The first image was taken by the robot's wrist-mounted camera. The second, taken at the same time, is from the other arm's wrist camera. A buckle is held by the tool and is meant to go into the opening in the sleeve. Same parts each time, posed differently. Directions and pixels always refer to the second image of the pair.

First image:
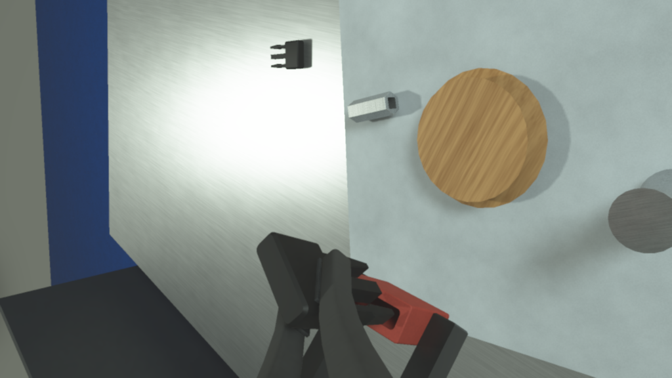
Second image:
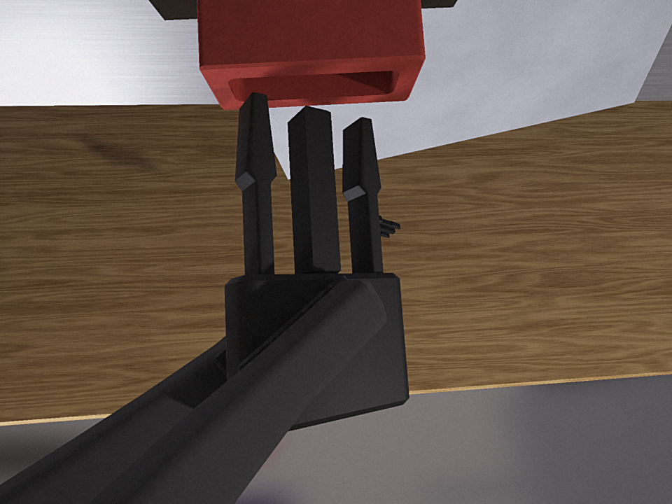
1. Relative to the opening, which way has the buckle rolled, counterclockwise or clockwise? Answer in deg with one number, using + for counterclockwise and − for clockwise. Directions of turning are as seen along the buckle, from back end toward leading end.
-31

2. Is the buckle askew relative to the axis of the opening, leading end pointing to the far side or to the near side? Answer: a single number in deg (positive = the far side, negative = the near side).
2
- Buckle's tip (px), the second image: (308, 114)
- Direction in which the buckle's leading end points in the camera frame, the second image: [-0.06, -0.99, 0.13]

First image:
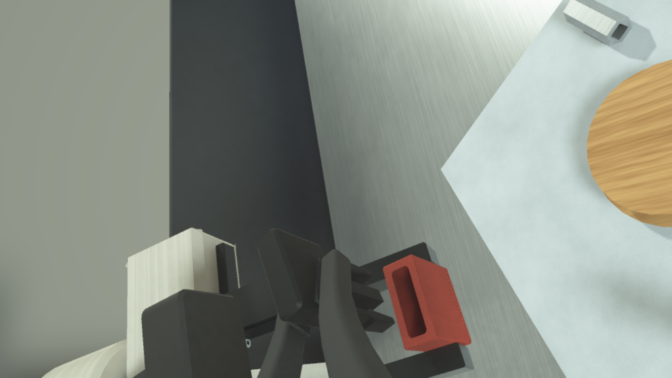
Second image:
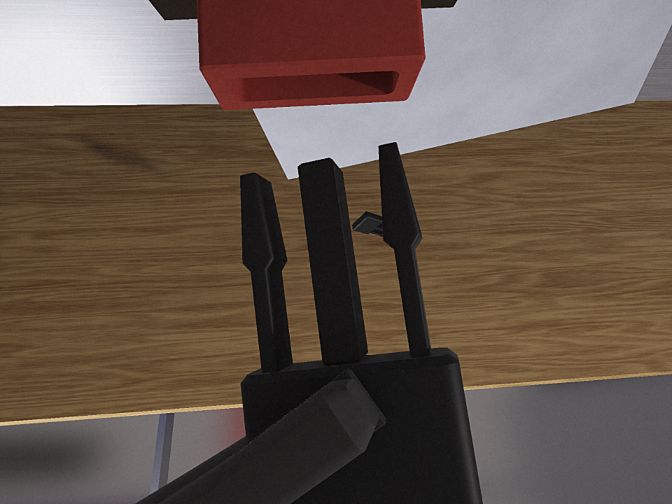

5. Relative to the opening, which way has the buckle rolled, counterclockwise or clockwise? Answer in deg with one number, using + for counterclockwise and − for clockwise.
15

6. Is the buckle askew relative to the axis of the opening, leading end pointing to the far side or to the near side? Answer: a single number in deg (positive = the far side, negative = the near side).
2
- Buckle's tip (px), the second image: (320, 166)
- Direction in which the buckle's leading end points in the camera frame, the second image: [-0.13, -0.98, 0.12]

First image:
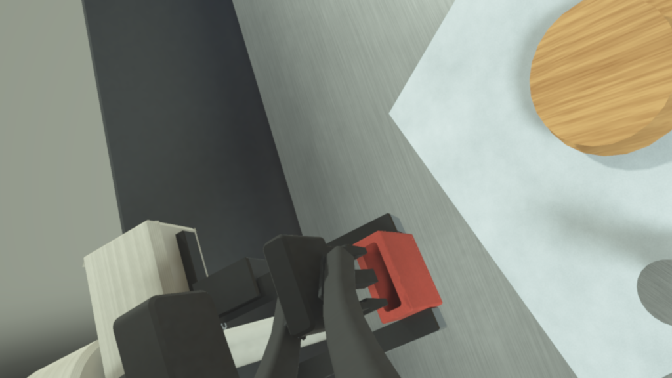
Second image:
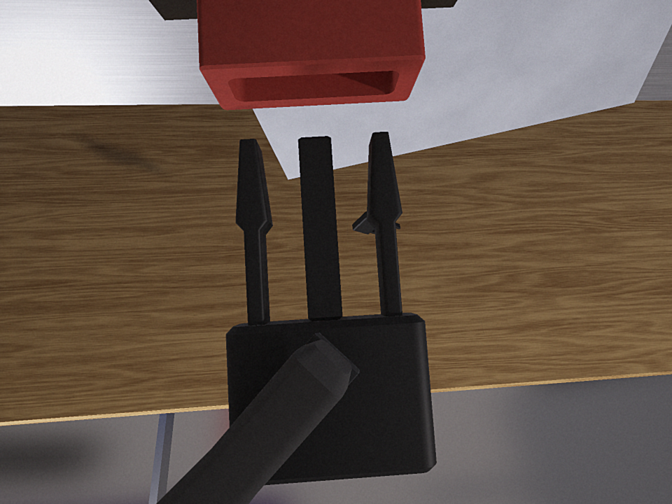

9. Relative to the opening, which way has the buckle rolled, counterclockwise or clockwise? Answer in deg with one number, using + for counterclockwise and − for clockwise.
0

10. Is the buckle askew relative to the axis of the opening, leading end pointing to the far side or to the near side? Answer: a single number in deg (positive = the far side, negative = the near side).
0
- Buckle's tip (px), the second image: (314, 142)
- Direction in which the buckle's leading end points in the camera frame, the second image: [-0.06, -0.99, 0.09]

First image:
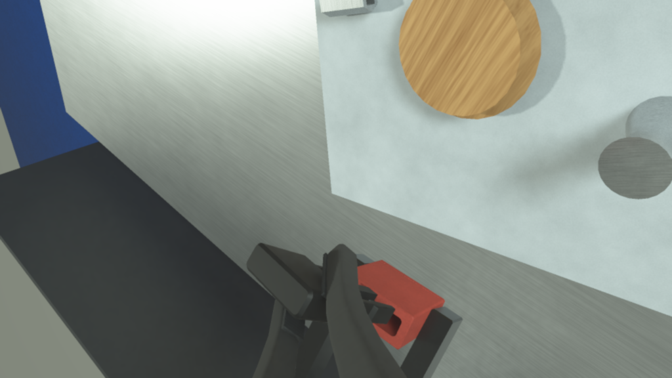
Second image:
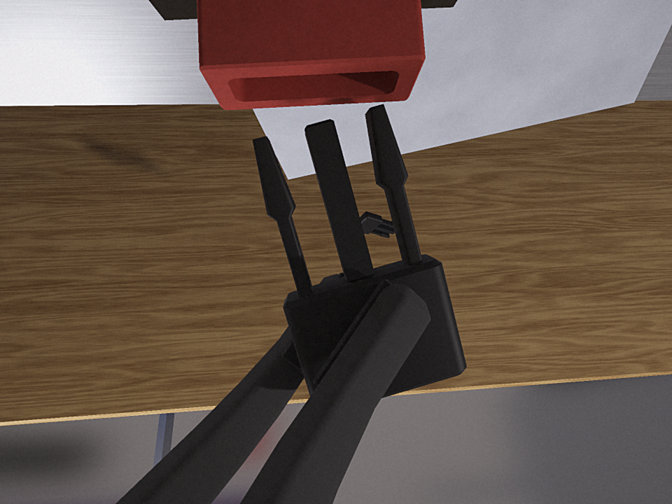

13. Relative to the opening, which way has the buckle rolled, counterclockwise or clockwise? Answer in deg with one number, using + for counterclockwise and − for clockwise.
-1

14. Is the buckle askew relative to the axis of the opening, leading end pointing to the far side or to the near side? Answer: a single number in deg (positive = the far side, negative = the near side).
-14
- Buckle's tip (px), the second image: (317, 124)
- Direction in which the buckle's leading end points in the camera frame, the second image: [-0.27, -0.95, -0.15]

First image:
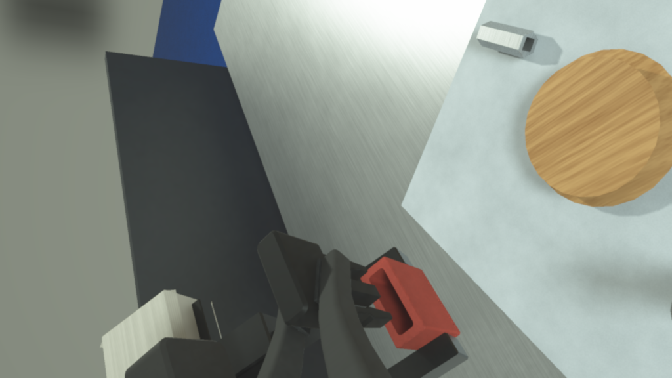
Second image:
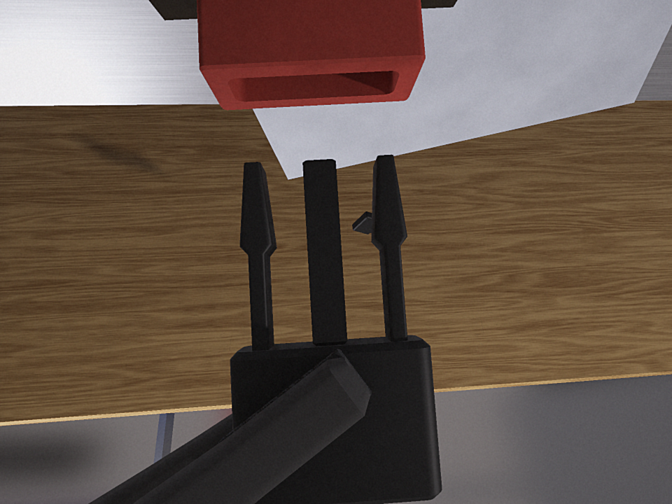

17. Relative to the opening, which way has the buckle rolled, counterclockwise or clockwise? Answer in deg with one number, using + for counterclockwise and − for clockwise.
0

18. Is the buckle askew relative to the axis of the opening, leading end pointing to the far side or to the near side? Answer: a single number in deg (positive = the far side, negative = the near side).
0
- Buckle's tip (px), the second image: (319, 164)
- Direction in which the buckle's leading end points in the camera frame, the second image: [-0.06, -0.99, 0.09]

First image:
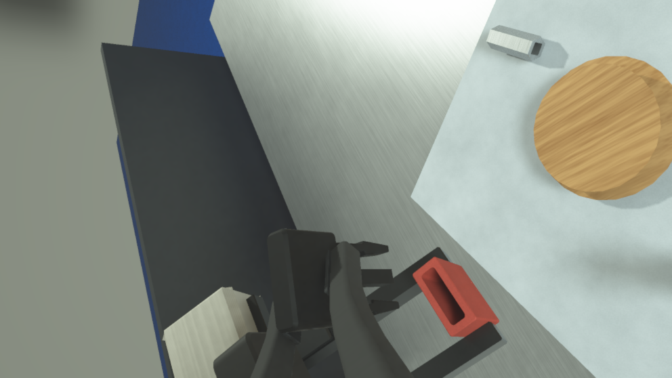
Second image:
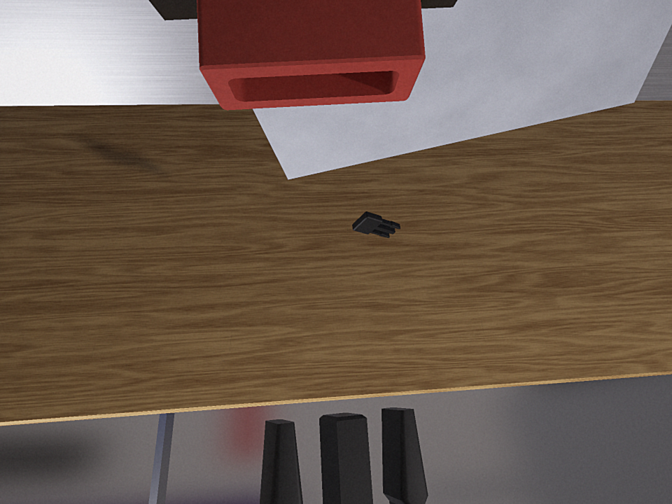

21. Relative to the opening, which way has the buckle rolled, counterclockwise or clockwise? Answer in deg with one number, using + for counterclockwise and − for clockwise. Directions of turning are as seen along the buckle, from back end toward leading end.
-25

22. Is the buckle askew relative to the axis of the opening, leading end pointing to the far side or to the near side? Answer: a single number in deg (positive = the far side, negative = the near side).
11
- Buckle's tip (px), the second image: (342, 414)
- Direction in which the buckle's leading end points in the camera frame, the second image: [-0.06, -0.96, 0.28]
